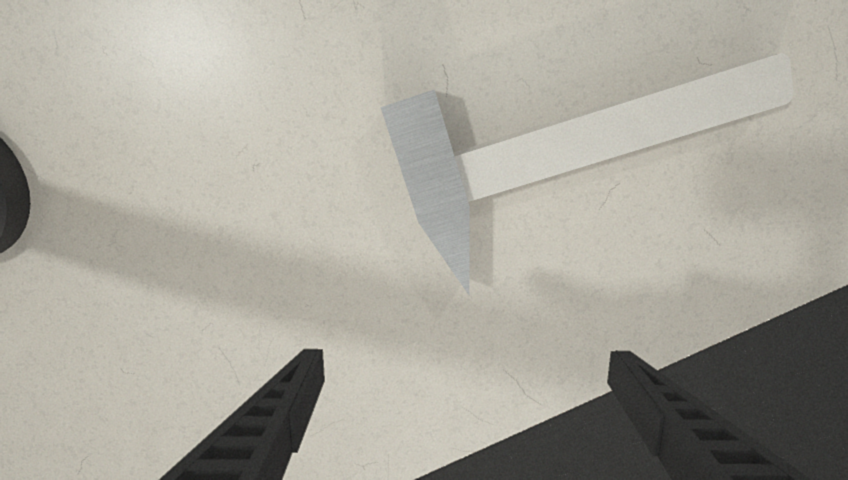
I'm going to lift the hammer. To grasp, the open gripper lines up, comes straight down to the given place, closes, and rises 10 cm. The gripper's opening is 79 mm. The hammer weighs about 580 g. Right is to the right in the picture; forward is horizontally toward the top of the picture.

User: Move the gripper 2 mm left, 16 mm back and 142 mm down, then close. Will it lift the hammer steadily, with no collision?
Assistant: No

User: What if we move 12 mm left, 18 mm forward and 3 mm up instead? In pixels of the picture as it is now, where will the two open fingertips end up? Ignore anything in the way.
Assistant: (274, 308) and (574, 309)

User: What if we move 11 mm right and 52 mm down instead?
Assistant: (382, 294) and (590, 295)

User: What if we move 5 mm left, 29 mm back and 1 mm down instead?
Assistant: (313, 448) and (579, 450)

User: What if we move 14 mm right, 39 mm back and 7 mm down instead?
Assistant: (381, 466) and (634, 468)

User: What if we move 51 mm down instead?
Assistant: (353, 295) and (562, 296)

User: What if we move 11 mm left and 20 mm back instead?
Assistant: (291, 425) and (563, 427)
